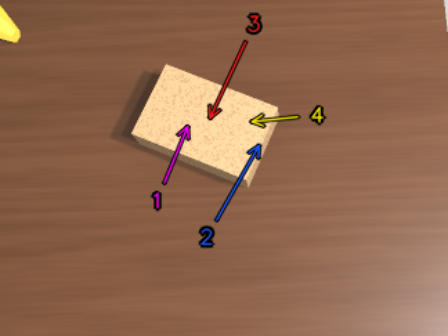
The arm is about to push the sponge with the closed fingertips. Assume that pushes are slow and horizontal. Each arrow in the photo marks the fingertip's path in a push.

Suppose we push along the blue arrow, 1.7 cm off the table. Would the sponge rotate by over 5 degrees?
Yes
